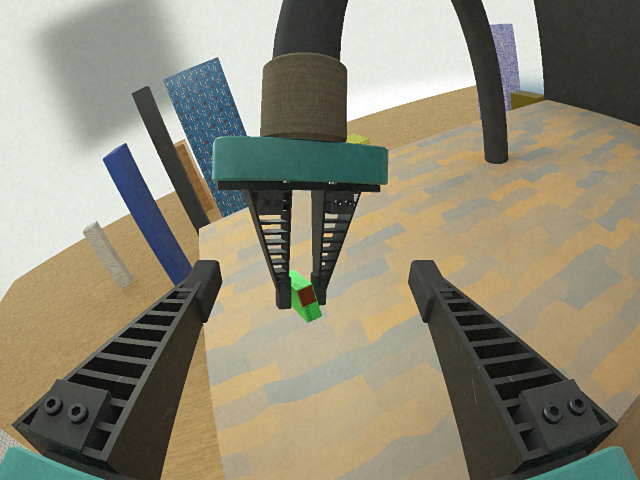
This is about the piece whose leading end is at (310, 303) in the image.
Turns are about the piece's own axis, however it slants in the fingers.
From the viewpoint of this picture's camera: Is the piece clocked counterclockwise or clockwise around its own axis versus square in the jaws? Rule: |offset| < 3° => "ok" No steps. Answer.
Counterclockwise
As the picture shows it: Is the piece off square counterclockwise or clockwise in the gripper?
Counterclockwise
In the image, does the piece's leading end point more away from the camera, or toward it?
Toward
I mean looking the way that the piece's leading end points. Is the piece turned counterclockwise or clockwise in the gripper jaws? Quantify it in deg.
19° clockwise
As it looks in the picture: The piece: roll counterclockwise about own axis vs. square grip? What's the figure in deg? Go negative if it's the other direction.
19
